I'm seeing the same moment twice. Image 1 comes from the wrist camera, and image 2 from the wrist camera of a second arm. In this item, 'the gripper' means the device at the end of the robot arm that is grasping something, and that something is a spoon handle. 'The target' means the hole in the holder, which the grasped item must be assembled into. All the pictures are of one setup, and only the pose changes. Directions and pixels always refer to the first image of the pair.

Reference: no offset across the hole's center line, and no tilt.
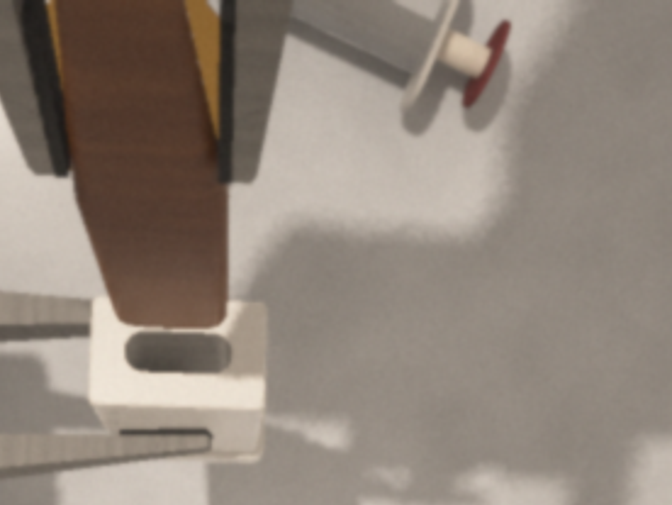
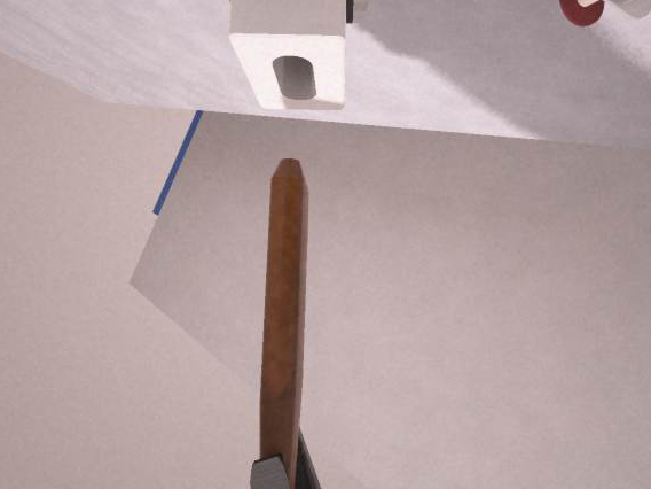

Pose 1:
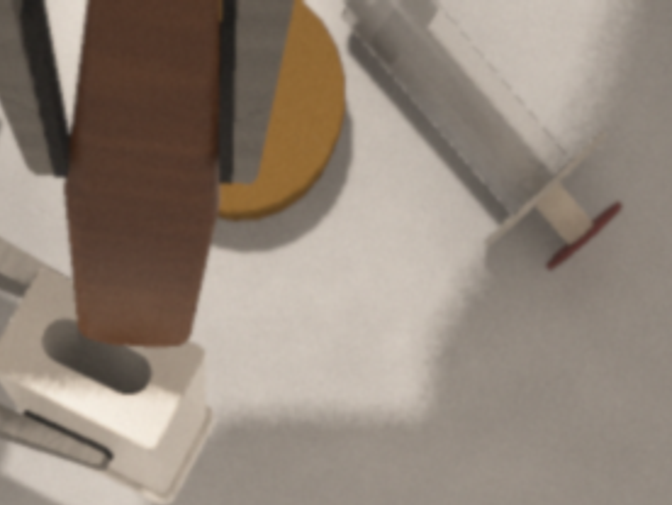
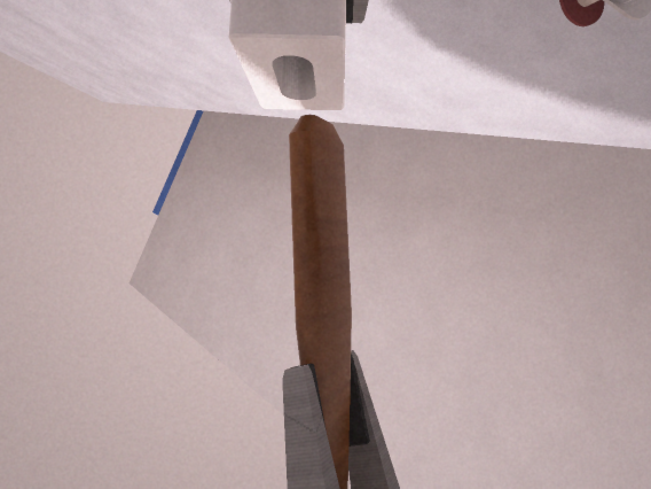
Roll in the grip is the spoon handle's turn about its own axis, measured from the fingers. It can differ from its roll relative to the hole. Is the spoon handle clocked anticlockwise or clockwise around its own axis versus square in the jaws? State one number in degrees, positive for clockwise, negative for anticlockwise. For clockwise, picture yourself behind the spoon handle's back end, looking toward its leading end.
0
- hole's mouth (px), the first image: (96, 357)
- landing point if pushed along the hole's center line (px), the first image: (137, 349)
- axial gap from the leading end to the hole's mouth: 6.2 mm

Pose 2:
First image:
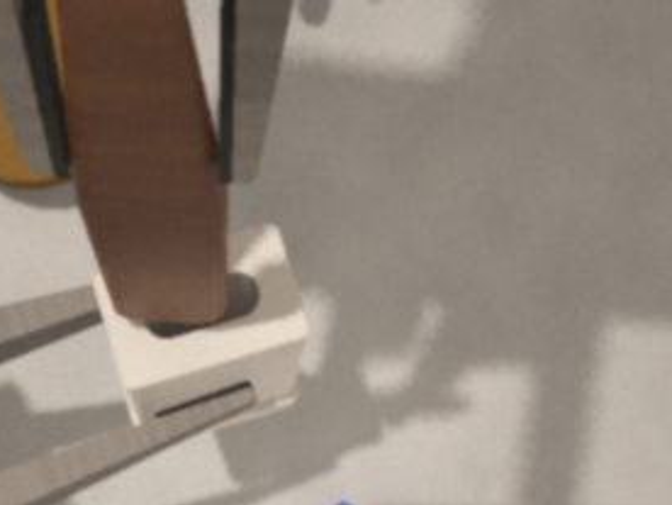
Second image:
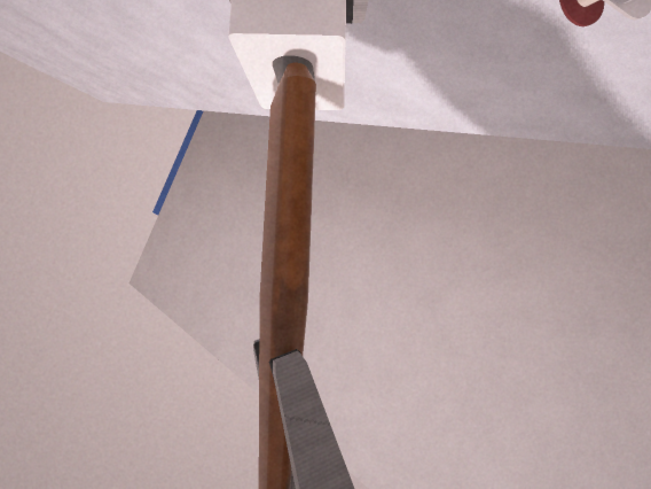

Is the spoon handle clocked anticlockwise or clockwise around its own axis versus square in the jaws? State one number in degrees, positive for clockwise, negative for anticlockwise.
0

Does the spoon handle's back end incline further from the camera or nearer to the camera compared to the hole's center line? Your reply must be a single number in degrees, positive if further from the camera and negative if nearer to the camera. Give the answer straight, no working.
0
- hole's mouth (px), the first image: (201, 305)
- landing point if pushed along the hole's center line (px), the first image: (170, 314)
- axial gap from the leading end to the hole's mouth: 1.5 mm

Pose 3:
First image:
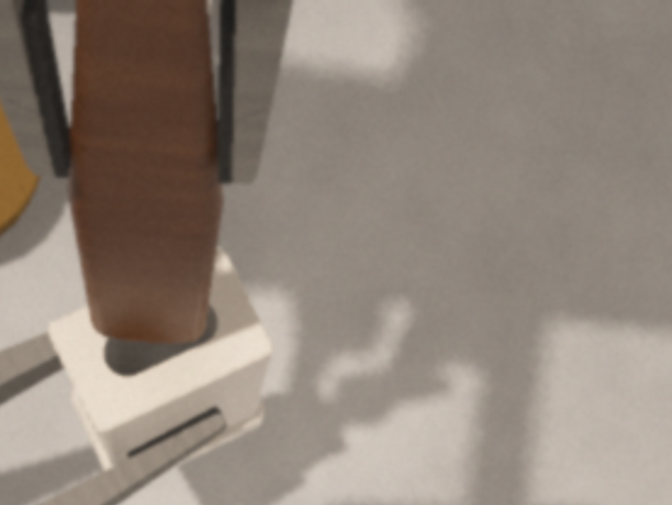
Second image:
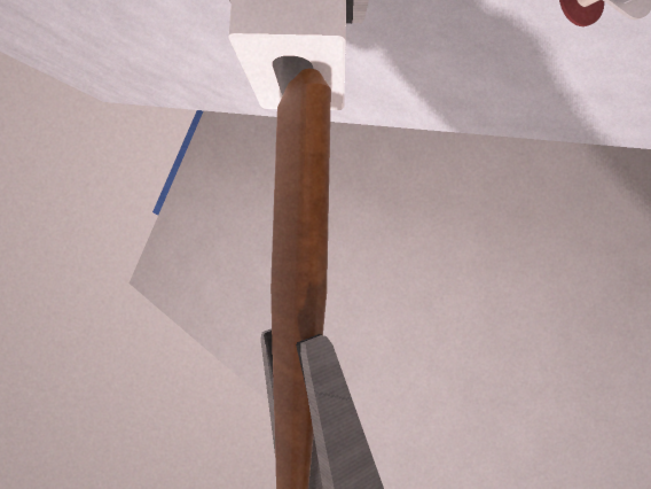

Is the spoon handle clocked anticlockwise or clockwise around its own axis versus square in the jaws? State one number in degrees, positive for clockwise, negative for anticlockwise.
0

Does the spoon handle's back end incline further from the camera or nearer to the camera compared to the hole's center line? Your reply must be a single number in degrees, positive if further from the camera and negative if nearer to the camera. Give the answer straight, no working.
1
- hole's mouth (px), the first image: (160, 337)
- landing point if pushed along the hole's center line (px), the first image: (148, 332)
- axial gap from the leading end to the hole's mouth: 0.4 mm

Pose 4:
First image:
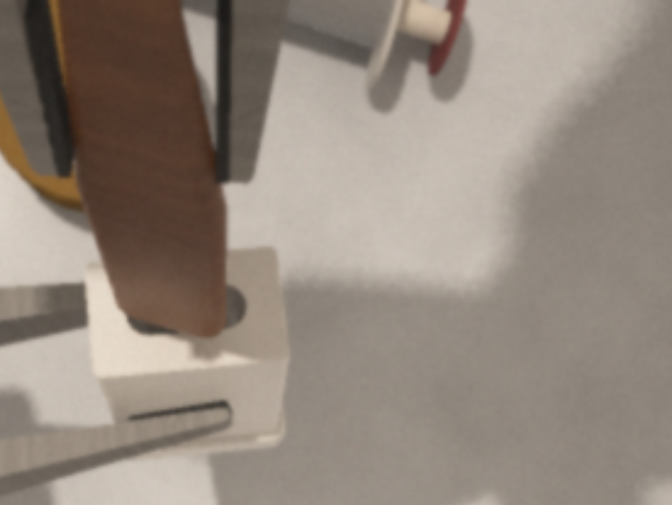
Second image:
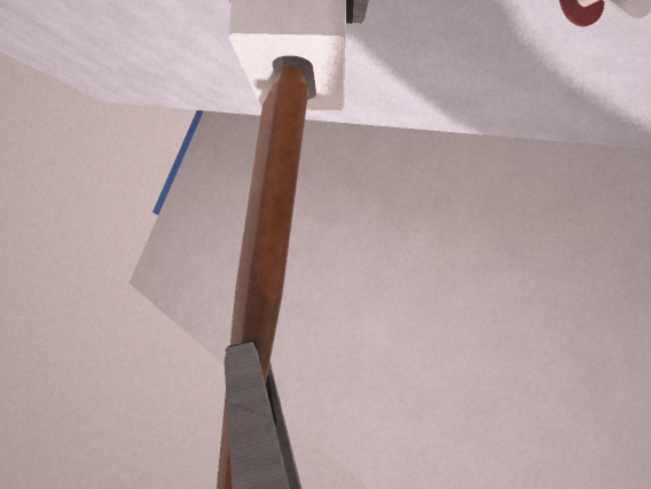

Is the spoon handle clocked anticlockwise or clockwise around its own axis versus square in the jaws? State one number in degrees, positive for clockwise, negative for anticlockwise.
15

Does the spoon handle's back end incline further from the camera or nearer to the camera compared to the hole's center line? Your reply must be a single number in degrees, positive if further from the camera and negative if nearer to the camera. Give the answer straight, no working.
-5
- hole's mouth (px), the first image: (186, 309)
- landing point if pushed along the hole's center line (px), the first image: (172, 320)
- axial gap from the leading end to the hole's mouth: 0.7 mm

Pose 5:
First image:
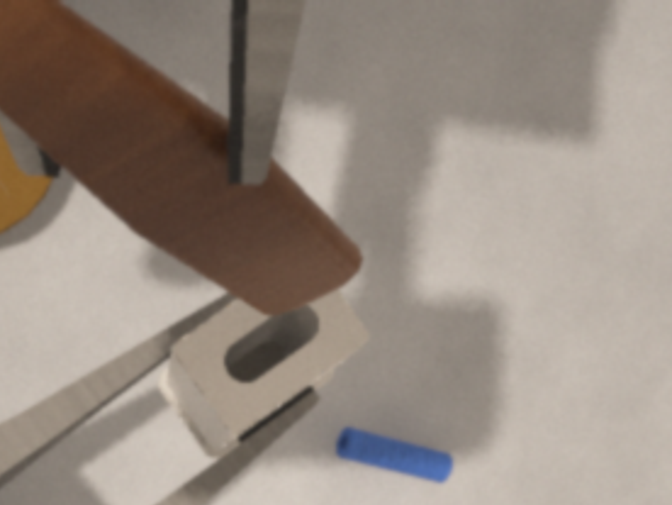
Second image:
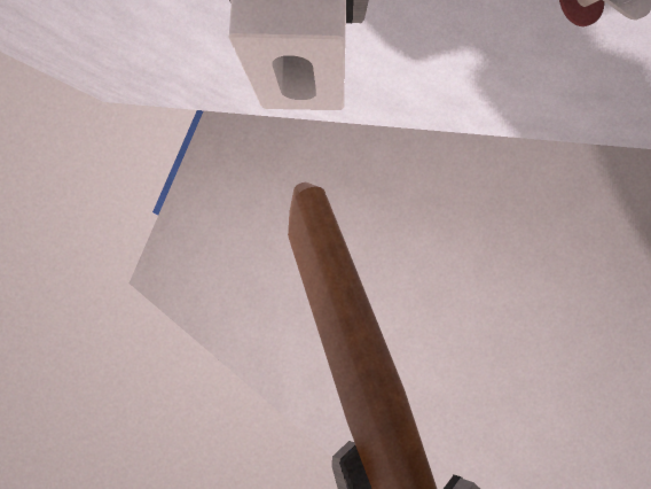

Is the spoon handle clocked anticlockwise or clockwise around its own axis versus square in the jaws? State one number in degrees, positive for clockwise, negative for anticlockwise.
-20

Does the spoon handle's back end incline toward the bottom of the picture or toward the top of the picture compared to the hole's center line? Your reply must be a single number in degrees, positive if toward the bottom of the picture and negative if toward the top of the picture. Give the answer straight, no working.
-3
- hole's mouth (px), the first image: (271, 342)
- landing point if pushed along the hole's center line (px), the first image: (292, 320)
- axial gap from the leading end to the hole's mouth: 22.2 mm
